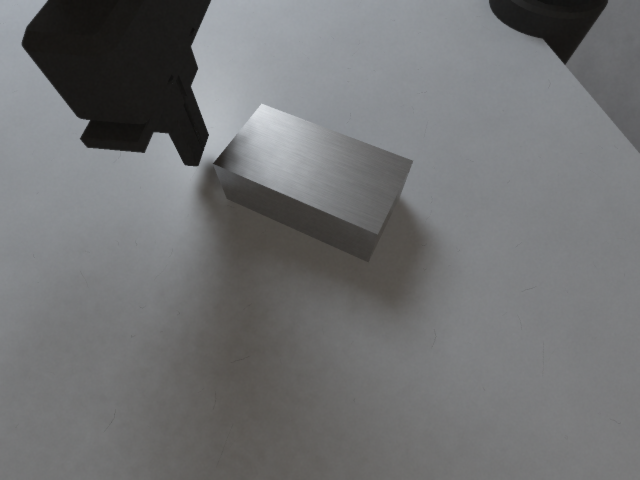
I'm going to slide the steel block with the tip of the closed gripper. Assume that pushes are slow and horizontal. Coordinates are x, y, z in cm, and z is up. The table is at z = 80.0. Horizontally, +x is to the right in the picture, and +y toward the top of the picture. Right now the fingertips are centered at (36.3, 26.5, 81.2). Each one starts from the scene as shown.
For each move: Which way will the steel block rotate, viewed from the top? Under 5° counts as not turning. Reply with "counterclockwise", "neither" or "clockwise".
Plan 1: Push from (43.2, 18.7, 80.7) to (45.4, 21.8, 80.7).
counterclockwise
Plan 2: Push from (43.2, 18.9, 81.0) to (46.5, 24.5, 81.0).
counterclockwise
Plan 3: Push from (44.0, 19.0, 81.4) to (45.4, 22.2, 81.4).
counterclockwise
